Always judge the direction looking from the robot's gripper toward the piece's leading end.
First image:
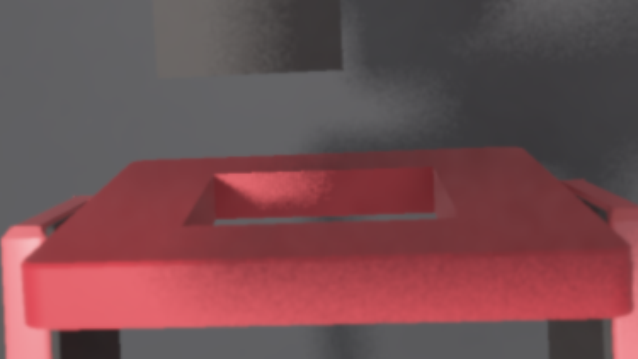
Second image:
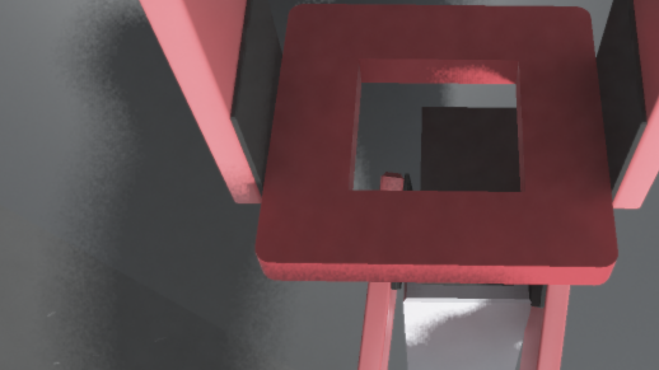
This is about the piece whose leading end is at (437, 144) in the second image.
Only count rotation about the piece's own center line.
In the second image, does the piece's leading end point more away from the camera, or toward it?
Away
